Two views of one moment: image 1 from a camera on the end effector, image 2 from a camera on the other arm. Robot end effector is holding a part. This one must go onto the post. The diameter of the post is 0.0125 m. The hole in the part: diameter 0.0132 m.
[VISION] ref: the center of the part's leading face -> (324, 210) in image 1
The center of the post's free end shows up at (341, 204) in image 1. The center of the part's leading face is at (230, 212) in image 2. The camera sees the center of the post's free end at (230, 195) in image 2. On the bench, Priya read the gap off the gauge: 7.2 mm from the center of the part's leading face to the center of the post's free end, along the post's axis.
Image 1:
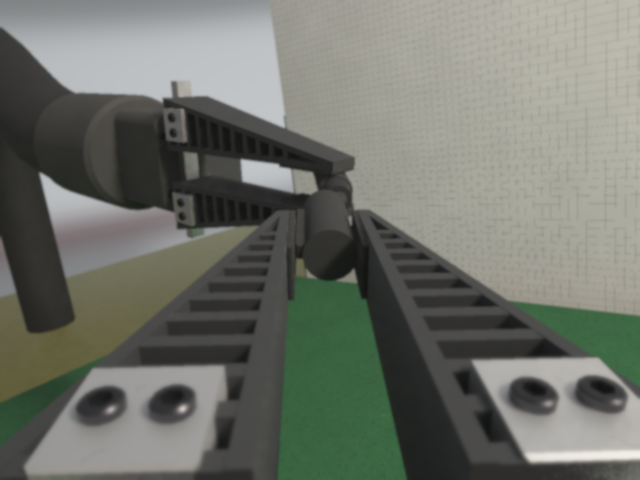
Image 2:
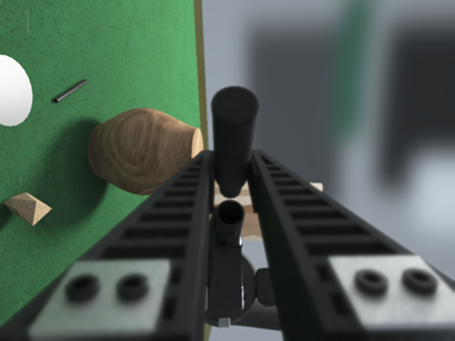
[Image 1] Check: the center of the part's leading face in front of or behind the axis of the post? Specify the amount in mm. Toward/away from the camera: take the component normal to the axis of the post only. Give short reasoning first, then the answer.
Image 1: leading end at (324, 210), post at (341, 204)
Image 2: leading end at (230, 212), post at (230, 195)
Let g be the gap along the axis, d the offset away from image 1's camera, and s the offset to the right in image 1
s ≈ -6.8 mm
In image 1 it looks -0.6 mm out along the axis: 0.28 g + 0.96 d + 0.06 s = -0.6
In image 2 it looks 9.4 mm out along the axis: 0.38 g - 0.22 d - 0.9 s = 9.4
Solving: g = 7.3 mm, d = -2.3 mm
Final answer: 2.3 mm in front
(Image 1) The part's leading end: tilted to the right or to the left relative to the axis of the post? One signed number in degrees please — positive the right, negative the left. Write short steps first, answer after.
Leading end at (324, 210)
30 mm back along its center line: (327, 237)
If it were straight, that would be at (331, 235)
The difference has a component of 3.7 px to the left
At about 3.14 px/mm, that's 3.7 / 3.14 = 1.2 mm
Its tail end leans asin(1.2 / 30) = 2° that way, so its leading end points to the right
Final answer: 2
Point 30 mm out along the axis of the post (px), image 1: (350, 228)
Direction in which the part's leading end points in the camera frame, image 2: [0.03, -0.48, -0.88]
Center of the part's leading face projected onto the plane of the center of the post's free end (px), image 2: (230, 208)
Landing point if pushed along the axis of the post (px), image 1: (323, 205)
